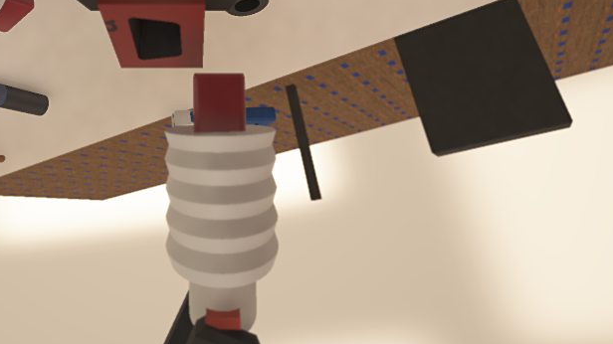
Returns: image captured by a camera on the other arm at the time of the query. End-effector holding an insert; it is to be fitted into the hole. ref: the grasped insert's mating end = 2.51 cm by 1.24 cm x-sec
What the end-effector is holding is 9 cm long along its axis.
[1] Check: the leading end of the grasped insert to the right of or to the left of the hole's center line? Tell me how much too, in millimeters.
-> Right, 16.2 mm
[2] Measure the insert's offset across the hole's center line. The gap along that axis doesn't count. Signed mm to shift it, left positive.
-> 16.2 mm
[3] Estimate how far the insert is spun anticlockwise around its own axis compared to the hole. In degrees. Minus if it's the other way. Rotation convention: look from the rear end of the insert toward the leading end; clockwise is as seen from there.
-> 3
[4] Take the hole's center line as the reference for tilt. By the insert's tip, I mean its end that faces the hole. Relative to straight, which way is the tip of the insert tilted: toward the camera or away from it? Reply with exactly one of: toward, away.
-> toward
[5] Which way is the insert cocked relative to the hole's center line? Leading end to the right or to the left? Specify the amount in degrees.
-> Left, 1 deg
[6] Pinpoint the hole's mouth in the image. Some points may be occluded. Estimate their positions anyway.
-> (157, 40)
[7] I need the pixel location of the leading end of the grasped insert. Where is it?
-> (219, 75)
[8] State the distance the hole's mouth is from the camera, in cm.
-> 12.5 cm
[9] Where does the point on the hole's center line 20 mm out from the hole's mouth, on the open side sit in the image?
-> (154, 112)
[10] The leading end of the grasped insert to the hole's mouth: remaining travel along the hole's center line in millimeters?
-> 9.5 mm
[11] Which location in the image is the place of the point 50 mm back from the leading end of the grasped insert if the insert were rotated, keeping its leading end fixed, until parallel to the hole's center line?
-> (223, 286)
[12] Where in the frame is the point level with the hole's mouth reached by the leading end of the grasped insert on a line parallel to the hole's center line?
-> (218, 42)
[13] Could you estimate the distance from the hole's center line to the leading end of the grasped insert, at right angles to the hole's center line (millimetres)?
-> 16.3 mm
